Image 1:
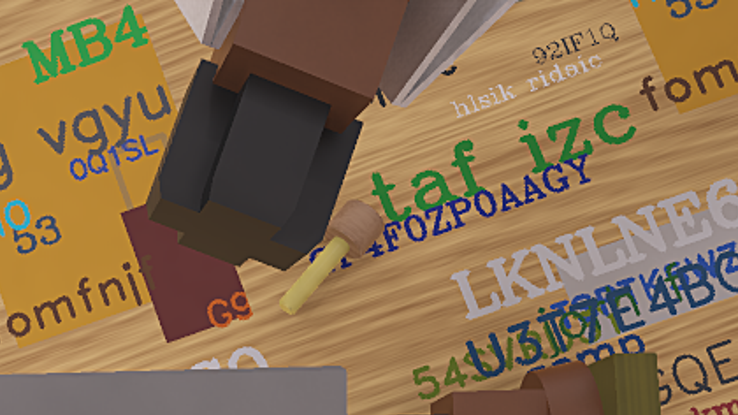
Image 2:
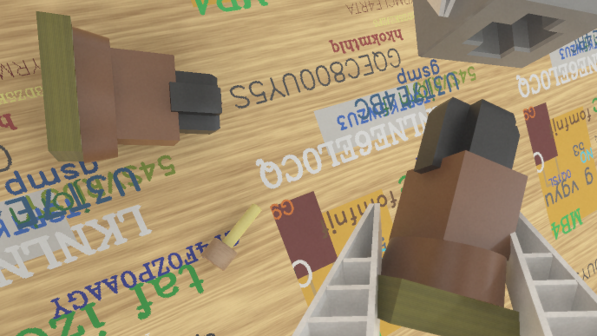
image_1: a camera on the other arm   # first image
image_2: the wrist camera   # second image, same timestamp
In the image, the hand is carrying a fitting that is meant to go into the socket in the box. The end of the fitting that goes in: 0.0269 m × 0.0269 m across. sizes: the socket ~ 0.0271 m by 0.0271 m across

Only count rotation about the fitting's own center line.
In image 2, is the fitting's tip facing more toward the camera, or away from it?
away
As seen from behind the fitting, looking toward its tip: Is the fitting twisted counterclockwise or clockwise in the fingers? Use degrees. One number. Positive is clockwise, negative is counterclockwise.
+25
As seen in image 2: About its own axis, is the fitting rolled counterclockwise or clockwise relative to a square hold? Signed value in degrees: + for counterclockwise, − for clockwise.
-25
